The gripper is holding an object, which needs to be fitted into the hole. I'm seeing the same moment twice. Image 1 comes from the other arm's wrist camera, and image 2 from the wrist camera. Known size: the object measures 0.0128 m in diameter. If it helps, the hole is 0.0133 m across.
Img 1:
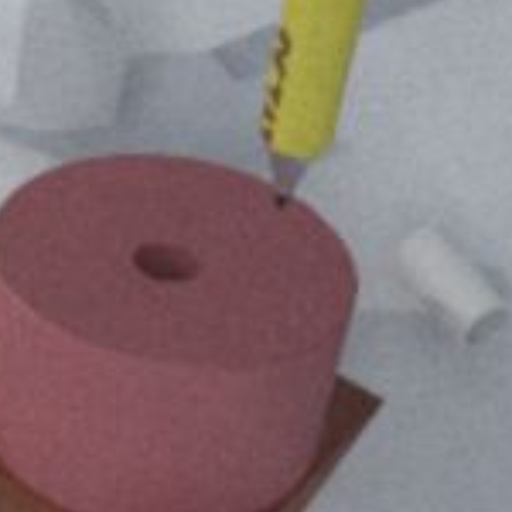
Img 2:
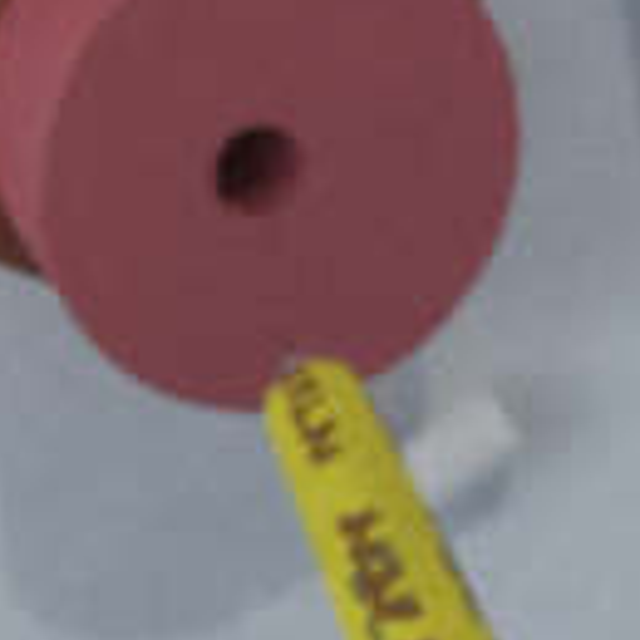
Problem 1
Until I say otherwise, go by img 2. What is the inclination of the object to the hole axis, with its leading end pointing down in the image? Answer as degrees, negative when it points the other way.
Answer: 0.0
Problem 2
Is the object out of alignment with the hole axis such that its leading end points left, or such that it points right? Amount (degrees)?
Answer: 10.2 degrees right
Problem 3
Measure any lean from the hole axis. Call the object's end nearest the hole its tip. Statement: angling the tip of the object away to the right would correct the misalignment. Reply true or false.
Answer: false
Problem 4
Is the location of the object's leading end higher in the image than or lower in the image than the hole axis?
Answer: lower
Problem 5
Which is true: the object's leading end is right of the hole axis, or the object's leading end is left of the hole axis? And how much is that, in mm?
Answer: 1 mm left
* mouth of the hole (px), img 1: (166, 261)
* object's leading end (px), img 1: (279, 206)
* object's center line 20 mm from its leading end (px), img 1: (298, 122)
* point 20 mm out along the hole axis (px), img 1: (181, 173)
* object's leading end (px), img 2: (290, 350)
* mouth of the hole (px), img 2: (258, 171)
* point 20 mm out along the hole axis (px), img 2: (312, 217)
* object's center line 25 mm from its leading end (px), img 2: (329, 436)
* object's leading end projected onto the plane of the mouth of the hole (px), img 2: (245, 300)
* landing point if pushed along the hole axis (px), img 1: (262, 284)
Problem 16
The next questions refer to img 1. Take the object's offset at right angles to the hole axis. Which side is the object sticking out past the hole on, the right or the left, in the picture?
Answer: right
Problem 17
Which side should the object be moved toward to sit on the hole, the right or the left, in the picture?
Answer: left
